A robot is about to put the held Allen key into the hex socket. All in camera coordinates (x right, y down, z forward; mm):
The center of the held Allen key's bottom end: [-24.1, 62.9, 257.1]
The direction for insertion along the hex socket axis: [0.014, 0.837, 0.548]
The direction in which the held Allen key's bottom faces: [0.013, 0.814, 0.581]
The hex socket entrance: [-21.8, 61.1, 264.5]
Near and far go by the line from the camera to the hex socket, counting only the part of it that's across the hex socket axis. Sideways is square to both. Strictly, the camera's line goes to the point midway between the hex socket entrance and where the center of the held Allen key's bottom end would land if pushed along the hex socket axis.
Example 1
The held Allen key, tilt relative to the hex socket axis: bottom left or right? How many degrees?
right, 0.2 deg
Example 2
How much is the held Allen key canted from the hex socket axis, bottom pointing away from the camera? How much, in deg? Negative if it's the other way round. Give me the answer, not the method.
2.3
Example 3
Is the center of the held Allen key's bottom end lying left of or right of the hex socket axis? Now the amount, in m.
left, 0.003 m
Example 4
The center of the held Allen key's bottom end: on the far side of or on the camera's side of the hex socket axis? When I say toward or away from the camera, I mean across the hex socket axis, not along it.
camera's side
